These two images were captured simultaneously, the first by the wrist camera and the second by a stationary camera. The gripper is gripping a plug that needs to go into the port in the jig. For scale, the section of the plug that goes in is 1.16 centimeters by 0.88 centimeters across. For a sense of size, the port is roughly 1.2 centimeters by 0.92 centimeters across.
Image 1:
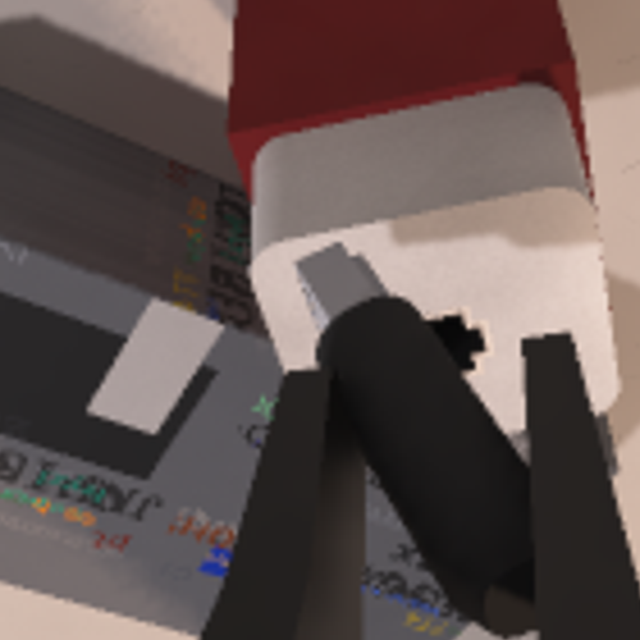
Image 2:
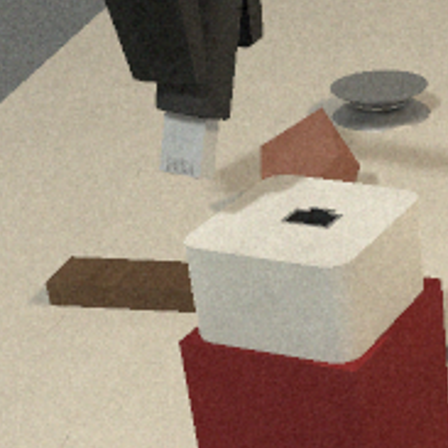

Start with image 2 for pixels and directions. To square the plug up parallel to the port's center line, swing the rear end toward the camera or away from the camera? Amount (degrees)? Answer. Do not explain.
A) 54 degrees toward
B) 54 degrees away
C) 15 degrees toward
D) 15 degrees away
C

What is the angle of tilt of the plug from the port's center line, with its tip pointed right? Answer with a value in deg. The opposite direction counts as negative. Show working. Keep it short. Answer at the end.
Tip at (186, 174)
30 mm back along its center line: (198, 52)
If it were straight, that would be at (167, 56)
The difference has a component of 30.4 px right
At about 4.21 px/mm, that's 30.4 / 4.21 = 7.2 mm
Its rear end leans asin(7.2 / 30) = 14° that way, so its tip points left
So: -14
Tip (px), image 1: (326, 282)
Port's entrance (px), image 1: (447, 346)
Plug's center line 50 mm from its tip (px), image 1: (501, 555)
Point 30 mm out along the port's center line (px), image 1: (465, 496)
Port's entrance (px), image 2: (311, 218)
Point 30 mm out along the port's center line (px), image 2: (298, 105)
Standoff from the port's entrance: 13.4 mm
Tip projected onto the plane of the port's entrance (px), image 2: (194, 223)
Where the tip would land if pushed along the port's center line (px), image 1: (325, 220)
